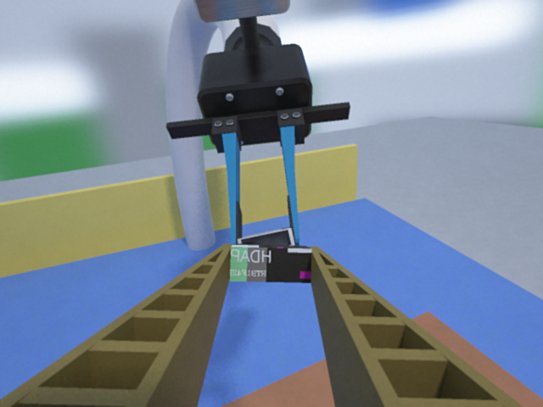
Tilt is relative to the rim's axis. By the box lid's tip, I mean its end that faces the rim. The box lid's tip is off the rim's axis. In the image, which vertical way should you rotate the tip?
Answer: Down

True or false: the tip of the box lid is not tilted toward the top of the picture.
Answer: False

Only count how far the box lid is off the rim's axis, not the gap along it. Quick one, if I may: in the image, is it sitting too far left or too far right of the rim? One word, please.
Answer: right

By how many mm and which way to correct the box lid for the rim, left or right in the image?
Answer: 1.8 mm left

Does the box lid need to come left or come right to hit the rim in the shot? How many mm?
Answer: Left, 1.8 mm

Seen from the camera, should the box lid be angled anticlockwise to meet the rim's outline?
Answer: Yes

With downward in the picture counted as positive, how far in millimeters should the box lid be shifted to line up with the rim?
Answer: -8.5 mm

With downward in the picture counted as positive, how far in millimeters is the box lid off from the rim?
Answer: +8.5 mm
